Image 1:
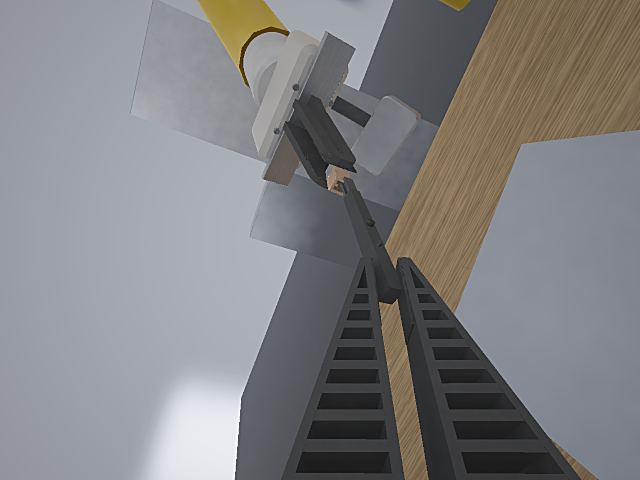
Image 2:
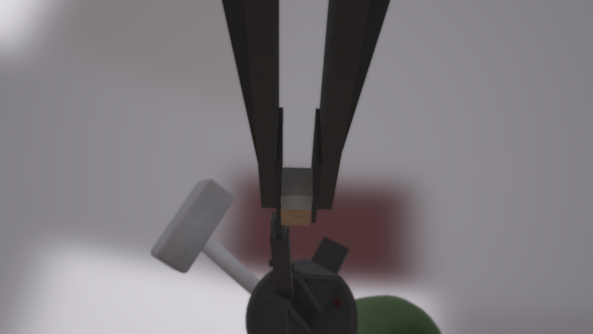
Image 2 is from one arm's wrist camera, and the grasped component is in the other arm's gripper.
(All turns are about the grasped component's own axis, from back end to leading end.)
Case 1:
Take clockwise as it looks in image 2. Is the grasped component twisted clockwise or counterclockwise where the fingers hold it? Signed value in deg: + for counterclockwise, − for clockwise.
27
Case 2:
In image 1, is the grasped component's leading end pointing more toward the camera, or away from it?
away
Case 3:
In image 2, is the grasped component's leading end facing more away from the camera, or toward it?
toward
